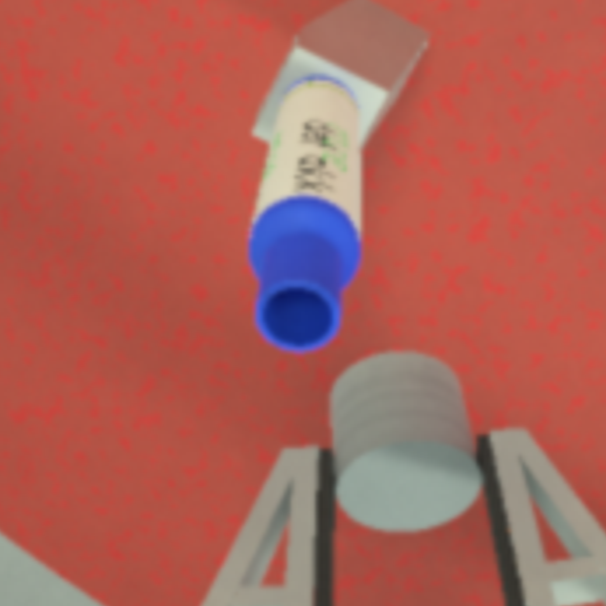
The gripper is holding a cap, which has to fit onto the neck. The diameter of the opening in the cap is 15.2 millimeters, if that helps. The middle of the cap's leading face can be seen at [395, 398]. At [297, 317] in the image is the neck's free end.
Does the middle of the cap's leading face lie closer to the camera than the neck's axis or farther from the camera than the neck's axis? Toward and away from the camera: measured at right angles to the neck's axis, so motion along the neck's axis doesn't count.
closer
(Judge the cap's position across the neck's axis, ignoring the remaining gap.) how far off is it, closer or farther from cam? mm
closer, 2.7 mm
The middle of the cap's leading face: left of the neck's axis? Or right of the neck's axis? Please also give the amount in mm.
14.8 mm right
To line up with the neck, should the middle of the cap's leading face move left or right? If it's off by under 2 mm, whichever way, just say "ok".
left
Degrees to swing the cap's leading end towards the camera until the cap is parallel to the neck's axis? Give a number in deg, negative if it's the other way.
-7
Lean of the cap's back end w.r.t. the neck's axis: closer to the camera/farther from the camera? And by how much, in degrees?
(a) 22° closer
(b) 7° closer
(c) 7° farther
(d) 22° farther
c
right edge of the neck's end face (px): [340, 318]
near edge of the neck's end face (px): [297, 280]
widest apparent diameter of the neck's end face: 86 px
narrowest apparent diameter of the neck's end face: 71 px
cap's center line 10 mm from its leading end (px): [403, 450]
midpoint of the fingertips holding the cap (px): [405, 452]
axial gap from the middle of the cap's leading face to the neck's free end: 25.0 mm
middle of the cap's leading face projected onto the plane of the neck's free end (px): [389, 305]
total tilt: 8°
